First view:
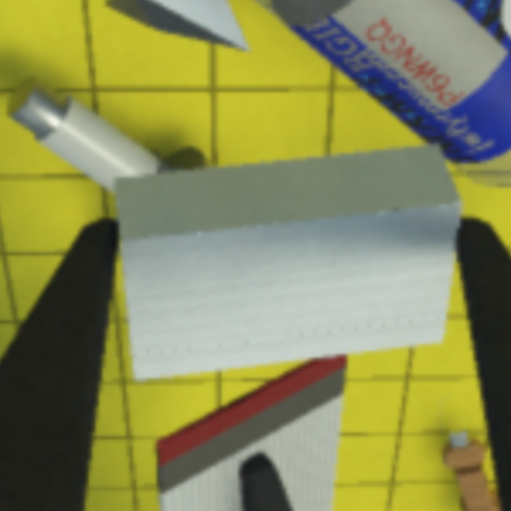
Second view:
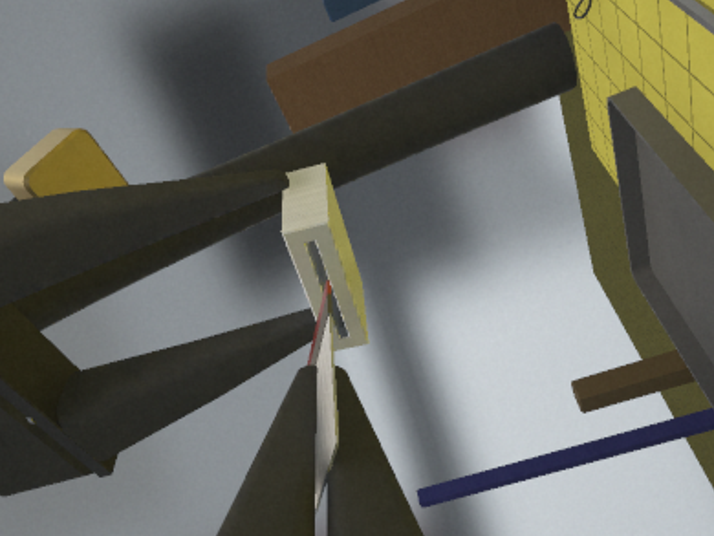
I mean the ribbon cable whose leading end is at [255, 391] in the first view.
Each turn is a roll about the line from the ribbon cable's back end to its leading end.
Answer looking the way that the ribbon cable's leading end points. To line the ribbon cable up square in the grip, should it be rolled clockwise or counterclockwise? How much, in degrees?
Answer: counterclockwise, 8.3°
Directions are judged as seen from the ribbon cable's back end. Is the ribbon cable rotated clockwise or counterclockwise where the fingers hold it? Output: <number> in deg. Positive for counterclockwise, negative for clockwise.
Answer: -8.3
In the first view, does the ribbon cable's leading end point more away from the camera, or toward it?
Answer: toward
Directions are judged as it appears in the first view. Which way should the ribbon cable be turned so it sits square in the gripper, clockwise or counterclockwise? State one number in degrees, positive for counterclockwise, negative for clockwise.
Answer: -8.3
